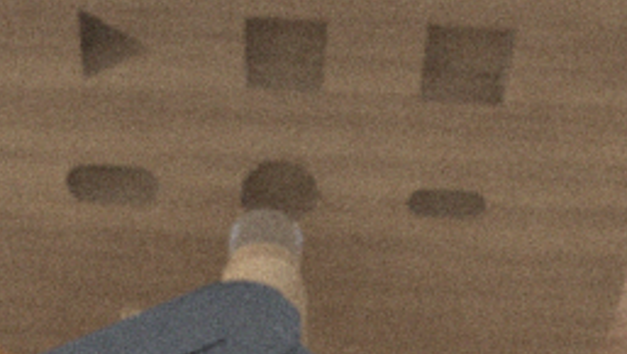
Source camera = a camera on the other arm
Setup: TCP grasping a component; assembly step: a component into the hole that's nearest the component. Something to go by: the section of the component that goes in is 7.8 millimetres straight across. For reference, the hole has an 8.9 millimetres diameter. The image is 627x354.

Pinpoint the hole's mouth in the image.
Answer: (280, 194)
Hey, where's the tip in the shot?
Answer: (266, 237)
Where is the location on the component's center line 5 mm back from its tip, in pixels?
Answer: (264, 265)
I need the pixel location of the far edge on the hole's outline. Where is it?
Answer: (277, 225)
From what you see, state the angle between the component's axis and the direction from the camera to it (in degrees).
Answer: 36°
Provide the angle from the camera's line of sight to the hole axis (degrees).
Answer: 38°
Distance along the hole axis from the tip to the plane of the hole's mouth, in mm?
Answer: 9.1 mm
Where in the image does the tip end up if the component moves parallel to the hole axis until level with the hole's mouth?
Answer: (271, 185)
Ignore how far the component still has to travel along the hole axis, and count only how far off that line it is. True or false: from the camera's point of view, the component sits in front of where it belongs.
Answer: True
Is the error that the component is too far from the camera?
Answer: No
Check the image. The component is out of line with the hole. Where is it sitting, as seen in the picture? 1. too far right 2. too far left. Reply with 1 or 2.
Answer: 2
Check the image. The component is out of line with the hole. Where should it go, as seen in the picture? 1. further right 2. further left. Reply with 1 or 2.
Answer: 1
